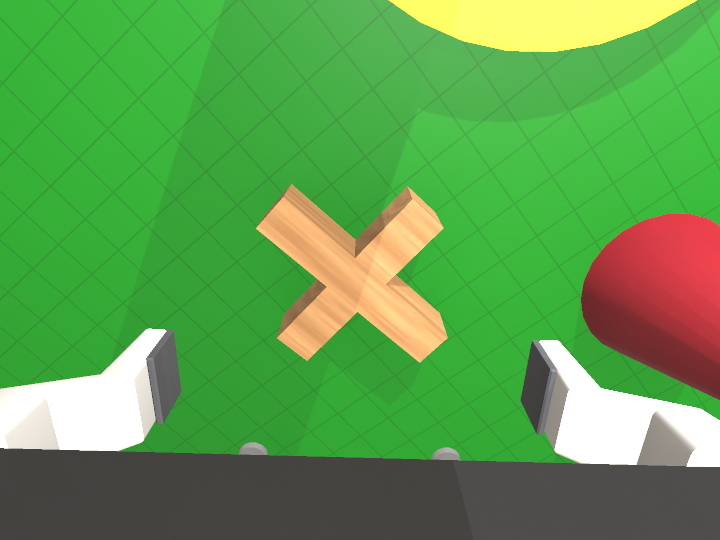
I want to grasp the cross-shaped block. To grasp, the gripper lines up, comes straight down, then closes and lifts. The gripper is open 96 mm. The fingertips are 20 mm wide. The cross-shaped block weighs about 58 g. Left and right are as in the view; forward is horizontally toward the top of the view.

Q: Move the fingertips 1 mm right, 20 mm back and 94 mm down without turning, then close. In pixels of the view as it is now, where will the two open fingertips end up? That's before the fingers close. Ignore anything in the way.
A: (255, 287) and (458, 293)

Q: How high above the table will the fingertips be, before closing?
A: 30 mm

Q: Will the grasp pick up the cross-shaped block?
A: No

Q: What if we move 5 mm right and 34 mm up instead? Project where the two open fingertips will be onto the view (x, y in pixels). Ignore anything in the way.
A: (144, 451) and (599, 463)

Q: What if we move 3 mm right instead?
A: (188, 361) and (535, 370)

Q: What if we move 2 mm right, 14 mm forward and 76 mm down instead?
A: (243, 229) and (476, 236)
